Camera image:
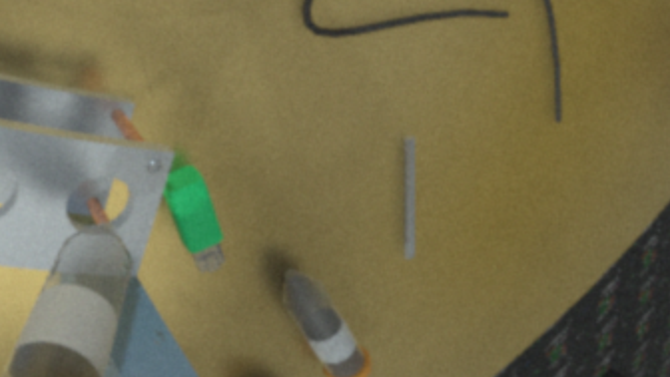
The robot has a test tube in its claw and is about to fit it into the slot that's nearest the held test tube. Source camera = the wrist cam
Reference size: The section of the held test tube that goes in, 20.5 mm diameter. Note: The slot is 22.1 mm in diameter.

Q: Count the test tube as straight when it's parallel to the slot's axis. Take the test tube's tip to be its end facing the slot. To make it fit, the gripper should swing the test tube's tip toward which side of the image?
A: Left
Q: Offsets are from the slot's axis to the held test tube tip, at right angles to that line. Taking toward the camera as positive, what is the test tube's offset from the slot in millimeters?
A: -1.3 mm
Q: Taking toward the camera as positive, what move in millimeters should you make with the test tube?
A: 1.3 mm
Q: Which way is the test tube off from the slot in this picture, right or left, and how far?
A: Left, 1.5 mm
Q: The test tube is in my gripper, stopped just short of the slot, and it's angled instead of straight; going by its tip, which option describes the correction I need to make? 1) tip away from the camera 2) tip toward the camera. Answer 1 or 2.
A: 2
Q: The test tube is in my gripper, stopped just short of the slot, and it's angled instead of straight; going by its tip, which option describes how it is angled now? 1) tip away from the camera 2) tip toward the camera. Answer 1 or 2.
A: 1
